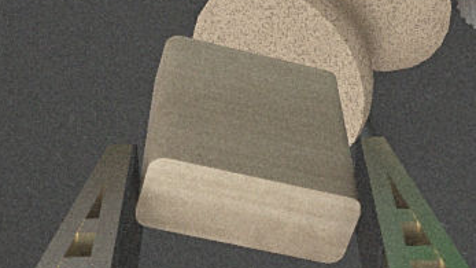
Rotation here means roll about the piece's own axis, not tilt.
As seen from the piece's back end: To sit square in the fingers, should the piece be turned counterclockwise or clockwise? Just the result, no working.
counterclockwise
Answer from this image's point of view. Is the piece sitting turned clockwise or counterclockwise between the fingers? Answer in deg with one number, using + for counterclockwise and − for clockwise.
-17
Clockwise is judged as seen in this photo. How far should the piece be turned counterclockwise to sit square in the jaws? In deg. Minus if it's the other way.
17
